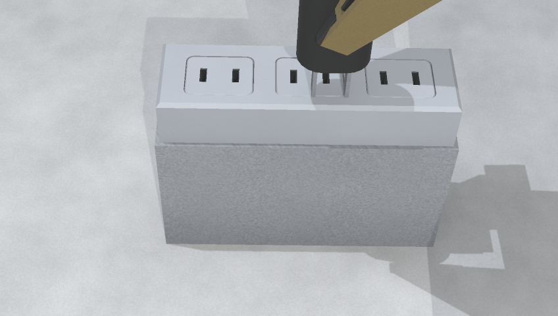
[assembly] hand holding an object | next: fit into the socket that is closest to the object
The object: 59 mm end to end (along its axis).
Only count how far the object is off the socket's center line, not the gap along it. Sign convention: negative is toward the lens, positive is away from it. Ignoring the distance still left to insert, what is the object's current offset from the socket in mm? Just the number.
-9.1

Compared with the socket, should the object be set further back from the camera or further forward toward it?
Further back

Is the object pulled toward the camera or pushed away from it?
pulled

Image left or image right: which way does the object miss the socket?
Image right

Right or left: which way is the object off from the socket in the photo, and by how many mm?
Right, 8.1 mm
